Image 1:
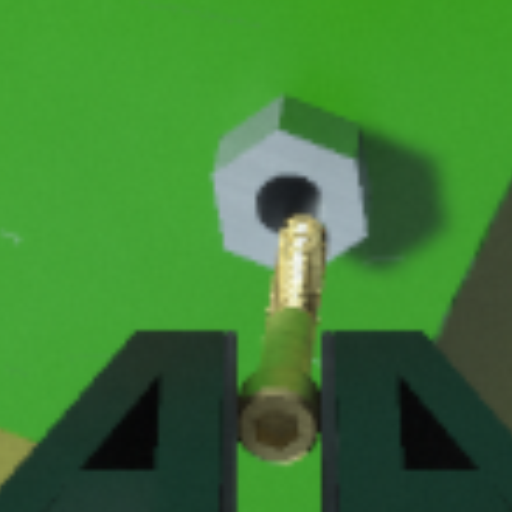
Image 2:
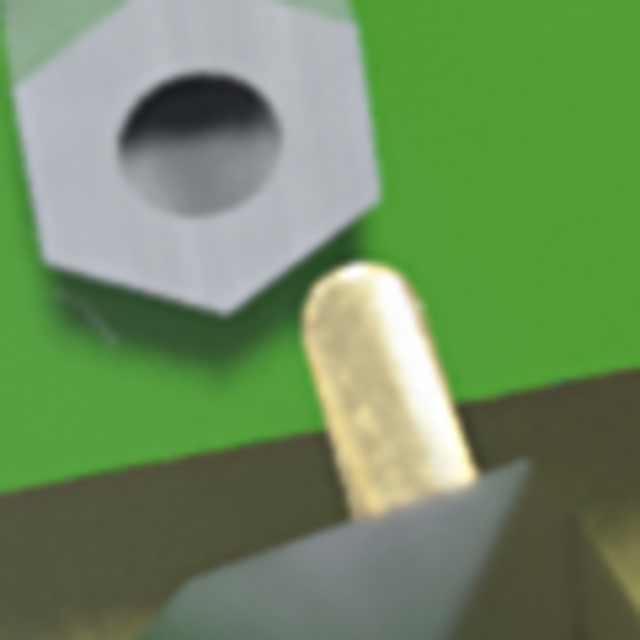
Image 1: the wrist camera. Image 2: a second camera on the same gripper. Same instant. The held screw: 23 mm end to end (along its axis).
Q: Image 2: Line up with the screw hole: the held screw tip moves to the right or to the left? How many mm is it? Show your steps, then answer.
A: Tip at (361, 315), screw hole at (200, 144)
Gap along the axis ≈ 9.4 mm
Pushed straight in, it lands at (309, 141)
Its miss has a component of 107.0 px to the right
Scale that way ≈ 36.63 px/mm
Offset = 107.0 / 36.63 = 2.9 mm
Answer: 2.9 mm left
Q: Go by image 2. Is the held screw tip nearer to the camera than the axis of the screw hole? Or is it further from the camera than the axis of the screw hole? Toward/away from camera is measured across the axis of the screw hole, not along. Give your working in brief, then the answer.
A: Image 2: tip at (361, 315), screw hole at (200, 144)
Image 1: tip at (304, 236), screw hole at (289, 205)
Let g be the gap along the axis, d the offset away from image 2's camera, and s the offset to the right in image 2
s ≈ 2.9 mm
In image 2 it looks 5.1 mm out along the axis: 0.48 g + 0.88 d - 0.03 s = 5.1
In image 1 it looks 1.2 mm across the axis (right is positive): 0.99 d + 0.14 s = 1.2
Solving: g = 9.3 mm, d = 0.8 mm
Answer: Further
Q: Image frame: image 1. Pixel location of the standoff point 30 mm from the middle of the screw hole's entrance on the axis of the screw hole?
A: (250, 449)
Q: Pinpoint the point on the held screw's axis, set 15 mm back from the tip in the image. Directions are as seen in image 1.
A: (286, 358)
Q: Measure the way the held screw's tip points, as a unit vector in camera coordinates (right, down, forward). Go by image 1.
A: [0.08, -0.39, 0.92]
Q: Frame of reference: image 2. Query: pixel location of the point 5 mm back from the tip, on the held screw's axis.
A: (392, 421)
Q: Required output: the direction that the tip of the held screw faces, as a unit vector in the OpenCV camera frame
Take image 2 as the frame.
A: [-0.19, -0.39, 0.90]
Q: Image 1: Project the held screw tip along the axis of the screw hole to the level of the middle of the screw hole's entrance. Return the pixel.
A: (314, 170)
